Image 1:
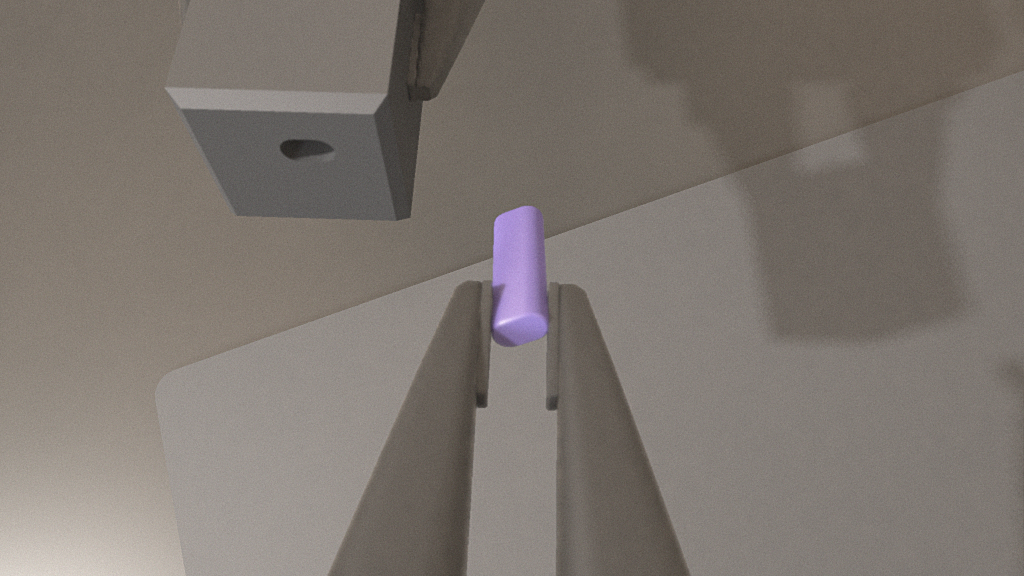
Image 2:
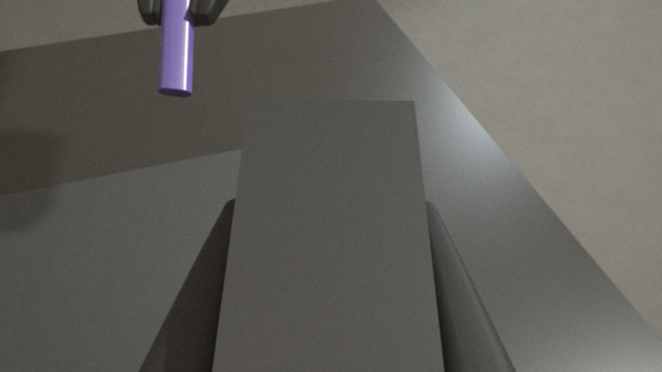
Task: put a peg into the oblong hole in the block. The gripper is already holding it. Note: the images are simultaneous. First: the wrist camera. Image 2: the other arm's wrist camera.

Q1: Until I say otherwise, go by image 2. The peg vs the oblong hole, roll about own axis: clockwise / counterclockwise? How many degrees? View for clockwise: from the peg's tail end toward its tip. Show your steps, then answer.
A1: Across its tip, its midline runs from [157, 91] to [191, 95]
Matched to the oblong hole, that would run from [158, 93] to [191, 93]
So it's rolled about 24° counterclockwise
Answer: 24° counterclockwise

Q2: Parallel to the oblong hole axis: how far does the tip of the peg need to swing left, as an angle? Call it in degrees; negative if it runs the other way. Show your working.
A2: Tip at [174, 93]
20 mm back along its center line: [178, 15]
If it were straight, that would be at [188, 37]
The difference has a component of 9.5 px left
At about 4.15 px/mm, that's 9.5 / 4.15 = 2.3 mm
Its tail end leans asin(2.3 / 20) = 7° that way, so its tip points right
Answer: 7

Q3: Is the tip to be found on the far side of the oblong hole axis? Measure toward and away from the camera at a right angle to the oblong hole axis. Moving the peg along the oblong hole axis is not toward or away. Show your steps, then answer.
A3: Image 2: tip at [174, 93], oblong hole at [319, 130]
Image 1: tip at [518, 221], oblong hole at [307, 151]
Let g be the gap along the axis, d the offset away from image 2's camera, and s the offset to the right in image 2
s ≈ -33.4 mm
In image 2 it looks 7.6 mm out along the axis: 0.75 g - 0.65 d - 0.12 s = 7.6
In image 1 it looks 3.8 mm out along the axis: 0.82 g + 0.5 d + 0.29 s = 3.8
Solving: g = 11.6 mm, d = 7.9 mm
Answer: Yes

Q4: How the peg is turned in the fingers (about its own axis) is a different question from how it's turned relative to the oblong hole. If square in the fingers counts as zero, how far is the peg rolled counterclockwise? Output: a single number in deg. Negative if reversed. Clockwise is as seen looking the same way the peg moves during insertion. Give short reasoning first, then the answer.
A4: Across its tip, its midline runs from [157, 91] to [191, 95]
Square in the fingers, that would run from [158, 93] to [191, 93]
So it's rolled about 24° counterclockwise
Answer: 24

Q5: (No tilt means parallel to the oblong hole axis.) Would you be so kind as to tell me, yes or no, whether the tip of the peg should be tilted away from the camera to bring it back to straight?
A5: No

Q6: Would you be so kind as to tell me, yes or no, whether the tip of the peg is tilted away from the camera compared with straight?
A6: Yes

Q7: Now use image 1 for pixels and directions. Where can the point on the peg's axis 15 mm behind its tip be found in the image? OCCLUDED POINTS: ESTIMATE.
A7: [519, 280]

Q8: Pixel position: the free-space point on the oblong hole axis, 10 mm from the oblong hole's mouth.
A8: [298, 202]

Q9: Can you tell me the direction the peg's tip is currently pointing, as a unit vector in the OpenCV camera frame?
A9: [0.00, -0.62, 0.78]

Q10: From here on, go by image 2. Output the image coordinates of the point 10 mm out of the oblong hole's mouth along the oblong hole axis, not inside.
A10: [320, 97]

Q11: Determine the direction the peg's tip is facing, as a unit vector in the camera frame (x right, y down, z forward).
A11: [0.02, 0.98, -0.20]

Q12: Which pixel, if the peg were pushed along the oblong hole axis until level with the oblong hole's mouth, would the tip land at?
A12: [165, 130]

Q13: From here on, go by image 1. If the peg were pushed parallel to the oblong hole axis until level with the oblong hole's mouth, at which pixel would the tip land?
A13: [520, 160]

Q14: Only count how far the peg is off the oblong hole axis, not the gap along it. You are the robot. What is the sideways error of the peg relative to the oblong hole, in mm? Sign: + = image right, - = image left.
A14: +34.1 mm

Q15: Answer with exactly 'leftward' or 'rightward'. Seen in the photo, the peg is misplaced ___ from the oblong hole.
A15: rightward
